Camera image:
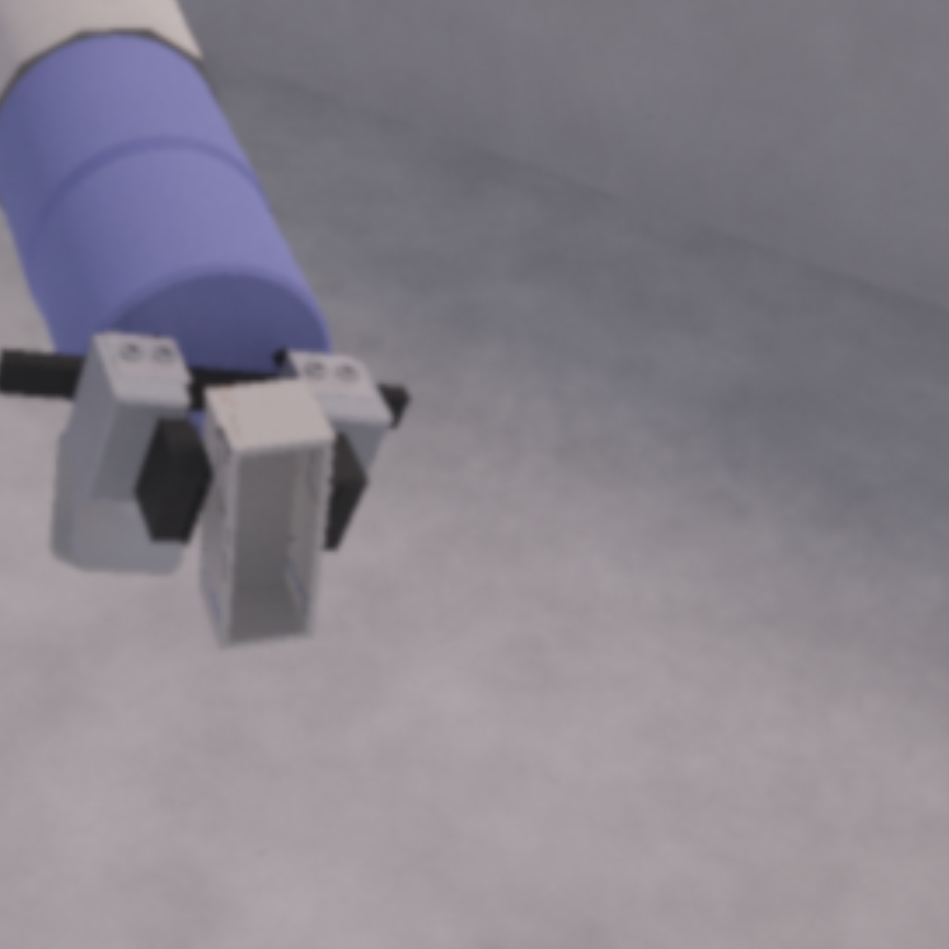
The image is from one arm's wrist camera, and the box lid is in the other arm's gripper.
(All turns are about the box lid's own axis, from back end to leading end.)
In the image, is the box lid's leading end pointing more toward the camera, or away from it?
Toward

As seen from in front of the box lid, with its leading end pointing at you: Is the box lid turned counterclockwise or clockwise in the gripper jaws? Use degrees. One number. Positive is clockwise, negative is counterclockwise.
-15

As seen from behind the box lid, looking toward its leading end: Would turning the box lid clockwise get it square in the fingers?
No

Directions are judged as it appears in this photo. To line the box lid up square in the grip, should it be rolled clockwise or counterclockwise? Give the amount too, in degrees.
Clockwise, 15 deg
